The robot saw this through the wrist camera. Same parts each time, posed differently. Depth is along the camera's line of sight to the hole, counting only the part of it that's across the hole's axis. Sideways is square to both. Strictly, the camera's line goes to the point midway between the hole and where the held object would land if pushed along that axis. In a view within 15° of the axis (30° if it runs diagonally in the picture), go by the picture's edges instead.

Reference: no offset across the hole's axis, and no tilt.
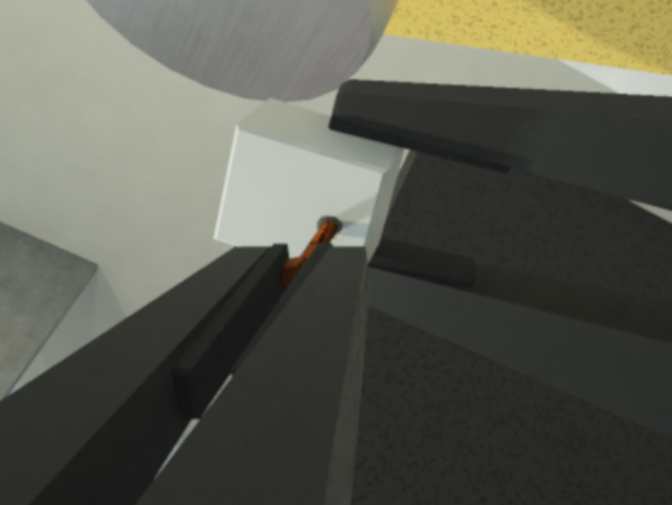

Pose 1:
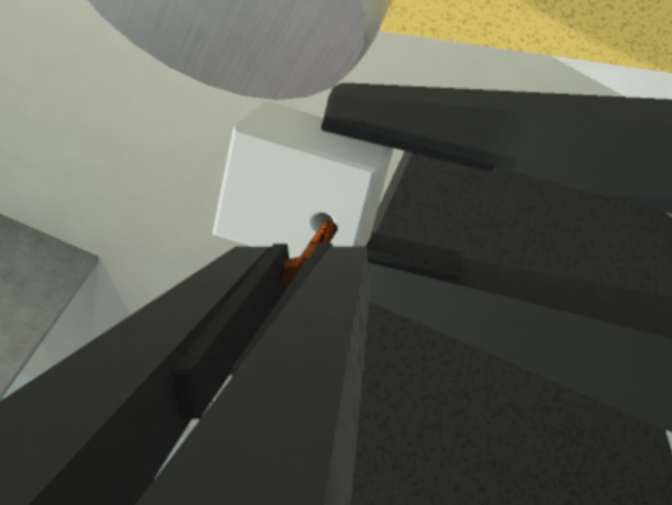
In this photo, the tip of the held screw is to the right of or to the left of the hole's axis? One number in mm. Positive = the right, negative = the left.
1.5
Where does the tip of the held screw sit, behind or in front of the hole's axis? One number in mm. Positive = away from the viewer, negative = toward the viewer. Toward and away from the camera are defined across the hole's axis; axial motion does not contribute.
-4.8
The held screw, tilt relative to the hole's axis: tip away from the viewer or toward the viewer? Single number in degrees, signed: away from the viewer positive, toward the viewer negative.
0
